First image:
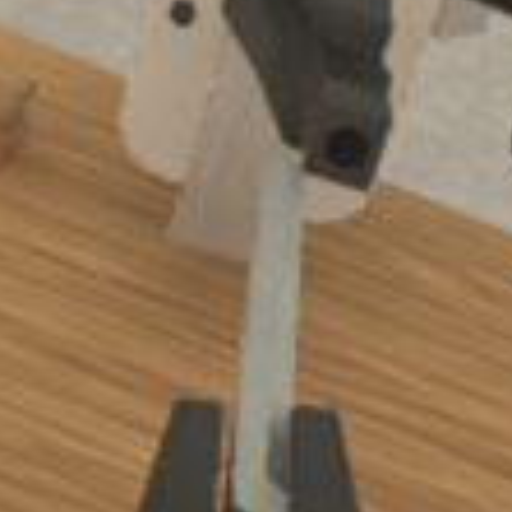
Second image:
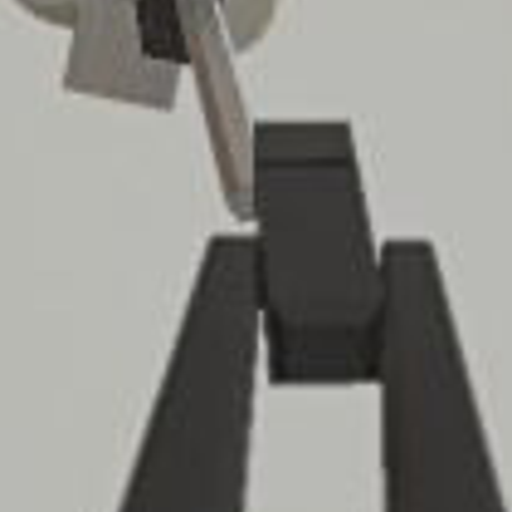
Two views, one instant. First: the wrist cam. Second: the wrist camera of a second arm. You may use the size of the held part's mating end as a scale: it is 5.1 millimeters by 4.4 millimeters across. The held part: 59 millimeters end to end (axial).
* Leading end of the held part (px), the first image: [281, 176]
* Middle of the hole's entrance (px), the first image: [346, 148]
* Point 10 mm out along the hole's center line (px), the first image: [349, 184]
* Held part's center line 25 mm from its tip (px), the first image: [271, 303]
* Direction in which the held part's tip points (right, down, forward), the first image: [0.00, -0.62, 0.79]
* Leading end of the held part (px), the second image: [253, 203]
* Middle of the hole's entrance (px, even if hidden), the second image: [300, 159]
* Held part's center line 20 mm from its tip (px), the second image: [226, 106]
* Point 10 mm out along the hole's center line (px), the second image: [293, 108]
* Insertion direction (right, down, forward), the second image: [0.09, 0.53, -0.84]
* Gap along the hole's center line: 3.0 mm
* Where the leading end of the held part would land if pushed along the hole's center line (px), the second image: [254, 219]
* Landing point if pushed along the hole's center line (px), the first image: [282, 165]

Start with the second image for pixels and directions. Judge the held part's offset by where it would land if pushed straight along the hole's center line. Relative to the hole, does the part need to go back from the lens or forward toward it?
Forward toward the lens, 5.6 mm.

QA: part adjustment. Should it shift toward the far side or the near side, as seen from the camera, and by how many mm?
Near side, 5.6 mm

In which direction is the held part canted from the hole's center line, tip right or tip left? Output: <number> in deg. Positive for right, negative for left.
6

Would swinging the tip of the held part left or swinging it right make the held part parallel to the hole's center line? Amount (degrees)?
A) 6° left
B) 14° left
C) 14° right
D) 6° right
A

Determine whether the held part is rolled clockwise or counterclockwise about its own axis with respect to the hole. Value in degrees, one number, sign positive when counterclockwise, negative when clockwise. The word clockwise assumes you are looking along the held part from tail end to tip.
-1

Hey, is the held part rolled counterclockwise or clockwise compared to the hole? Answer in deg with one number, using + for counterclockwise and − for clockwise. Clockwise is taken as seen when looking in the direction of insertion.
-1
